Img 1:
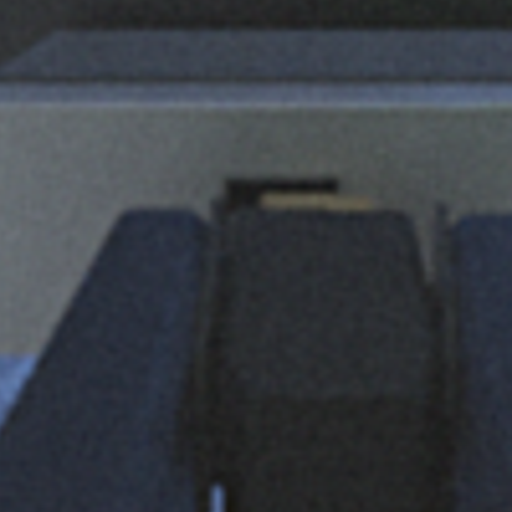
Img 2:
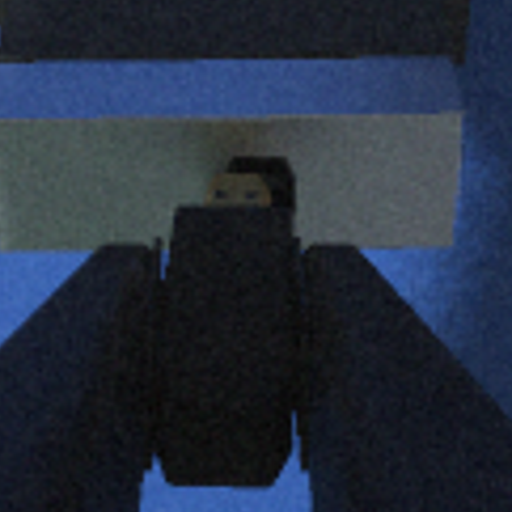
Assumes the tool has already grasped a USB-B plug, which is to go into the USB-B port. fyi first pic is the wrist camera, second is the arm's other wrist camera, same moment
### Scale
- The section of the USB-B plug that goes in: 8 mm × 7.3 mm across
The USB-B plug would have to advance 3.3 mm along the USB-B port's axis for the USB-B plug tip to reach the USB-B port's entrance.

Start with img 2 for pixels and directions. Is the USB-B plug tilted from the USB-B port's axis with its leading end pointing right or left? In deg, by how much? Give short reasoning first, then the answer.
Leading end at (237, 200)
30 mm back along its center line: (227, 338)
If it were straight, that would be at (235, 366)
The difference has a component of 7.3 px left
At about 9.85 px/mm, that's 7.3 / 9.85 = 0.7 mm
Its back end leans asin(0.7 / 30) = 1° that way, so its leading end points right
Answer: 1 degree right

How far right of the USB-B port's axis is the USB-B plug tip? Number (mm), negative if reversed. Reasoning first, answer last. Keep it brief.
Leading end at (237, 200), USB-B port at (259, 186)
Gap along the axis ≈ 3.3 mm
Pushed straight in, it lands at (238, 185)
Its miss has a component of 21.3 px left
Scale that way ≈ 8.12 px/mm
Offset = 21.3 / 8.12 = 2.6 mm
Answer: -2.6

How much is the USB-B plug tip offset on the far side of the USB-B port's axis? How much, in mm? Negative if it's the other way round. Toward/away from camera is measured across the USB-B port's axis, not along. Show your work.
Leading end at (237, 200), USB-B port at (259, 186)
Gap along the axis ≈ 3.3 mm
Pushed straight in, it lands at (238, 185)
Its miss has a component of 0.8 px closer to the camera
Scale that way ≈ 6.75 px/mm
Offset = 0.8 / 6.75 = 0.1 mm
Answer: -0.1

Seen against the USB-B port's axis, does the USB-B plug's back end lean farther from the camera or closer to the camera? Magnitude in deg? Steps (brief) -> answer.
Leading end at (237, 200)
30 mm back along its center line: (227, 338)
If it were straight, that would be at (235, 366)
The difference has a component of 26.4 px closer to the camera
At about 7.54 px/mm, that's 26.4 / 7.54 = 3.5 mm
Its back end leans asin(3.5 / 30) = 7° that way, so its leading end points farther from the camera
Answer: 7 degrees closer
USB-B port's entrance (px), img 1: (281, 232)
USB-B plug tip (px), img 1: (315, 241)
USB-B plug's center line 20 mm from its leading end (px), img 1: (321, 322)
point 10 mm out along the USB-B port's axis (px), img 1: (279, 253)
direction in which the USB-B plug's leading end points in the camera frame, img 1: [-0.01, -0.27, 0.96]
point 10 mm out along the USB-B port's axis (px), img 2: (259, 233)
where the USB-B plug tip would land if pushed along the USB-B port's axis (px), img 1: (315, 234)
